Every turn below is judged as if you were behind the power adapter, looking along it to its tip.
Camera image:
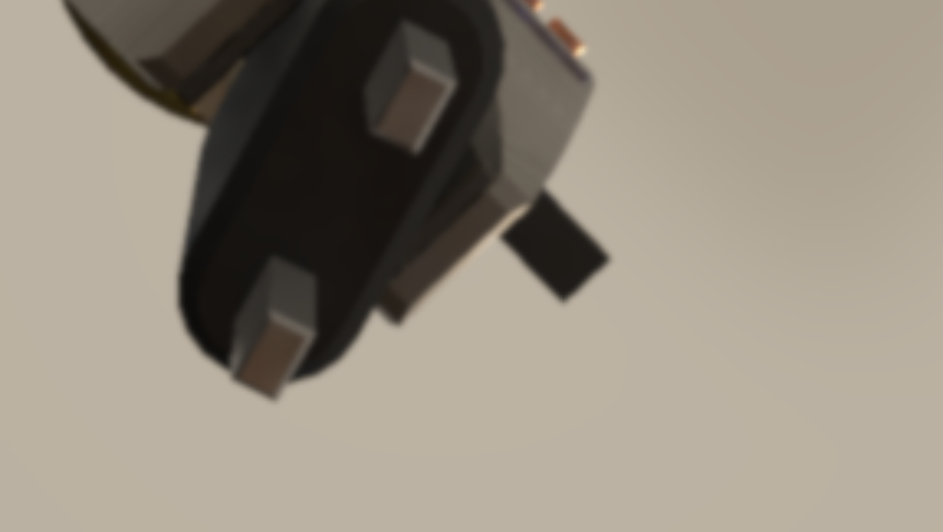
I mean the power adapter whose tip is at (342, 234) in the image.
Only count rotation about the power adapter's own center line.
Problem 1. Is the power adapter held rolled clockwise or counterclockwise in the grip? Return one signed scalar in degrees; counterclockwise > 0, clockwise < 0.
-18
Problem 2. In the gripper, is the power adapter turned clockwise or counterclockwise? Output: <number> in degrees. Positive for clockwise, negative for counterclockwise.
18
